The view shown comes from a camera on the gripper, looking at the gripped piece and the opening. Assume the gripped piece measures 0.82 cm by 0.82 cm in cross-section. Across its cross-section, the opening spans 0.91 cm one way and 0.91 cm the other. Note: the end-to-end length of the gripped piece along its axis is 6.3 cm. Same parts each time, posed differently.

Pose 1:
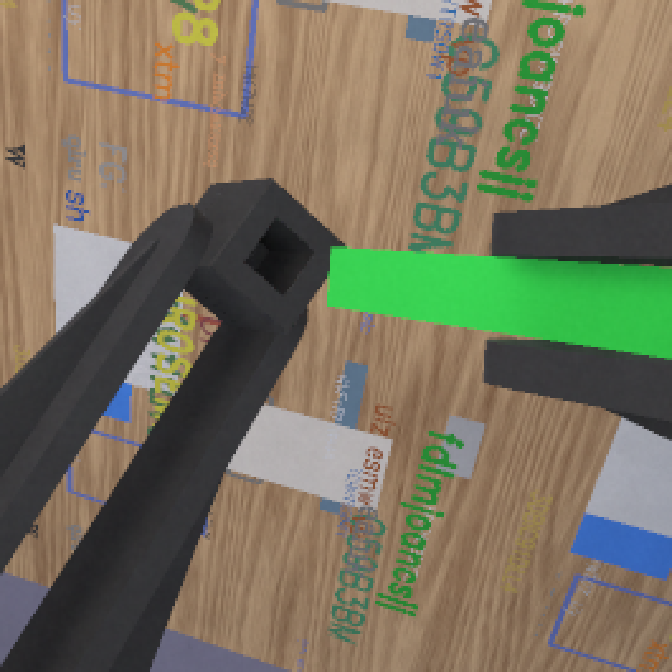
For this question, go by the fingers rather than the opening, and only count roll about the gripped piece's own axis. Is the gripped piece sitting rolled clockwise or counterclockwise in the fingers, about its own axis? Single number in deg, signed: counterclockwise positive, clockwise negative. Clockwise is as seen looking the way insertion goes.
0
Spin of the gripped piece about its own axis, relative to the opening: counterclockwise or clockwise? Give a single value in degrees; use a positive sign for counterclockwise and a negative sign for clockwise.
+35
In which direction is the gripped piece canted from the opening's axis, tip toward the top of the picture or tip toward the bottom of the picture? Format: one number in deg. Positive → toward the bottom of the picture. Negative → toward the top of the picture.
-1
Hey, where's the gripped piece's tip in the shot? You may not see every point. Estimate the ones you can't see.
(352, 277)
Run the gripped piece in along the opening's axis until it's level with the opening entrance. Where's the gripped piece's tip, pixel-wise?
(263, 271)
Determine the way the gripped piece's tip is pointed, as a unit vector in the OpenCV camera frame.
[-0.33, -0.06, 0.94]

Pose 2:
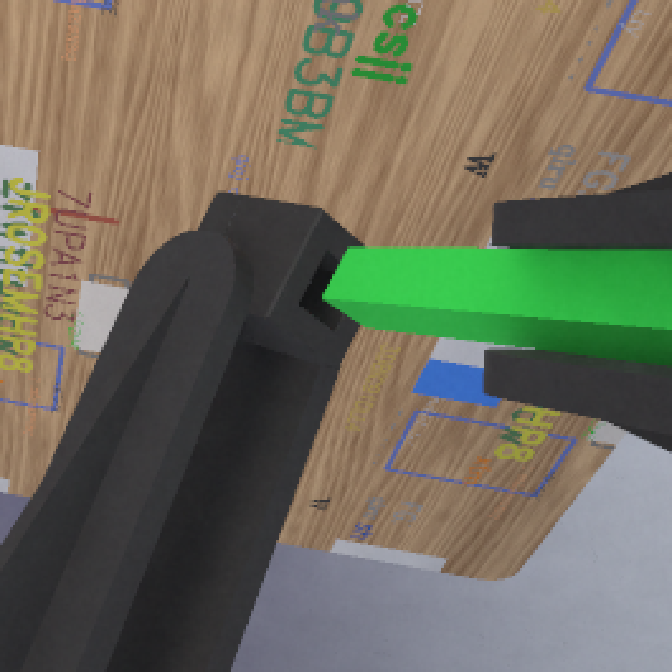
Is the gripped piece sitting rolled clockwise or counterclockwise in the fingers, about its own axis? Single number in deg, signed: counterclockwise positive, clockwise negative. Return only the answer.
-28
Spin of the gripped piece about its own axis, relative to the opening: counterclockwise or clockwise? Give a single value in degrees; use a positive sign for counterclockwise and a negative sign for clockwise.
-1
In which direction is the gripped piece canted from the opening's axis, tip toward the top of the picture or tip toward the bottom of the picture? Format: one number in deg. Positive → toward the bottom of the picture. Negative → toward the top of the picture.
+5
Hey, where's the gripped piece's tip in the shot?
(355, 287)
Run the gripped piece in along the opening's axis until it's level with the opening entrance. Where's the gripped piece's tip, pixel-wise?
(312, 277)
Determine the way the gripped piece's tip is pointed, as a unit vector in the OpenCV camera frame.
[-0.31, -0.03, 0.95]
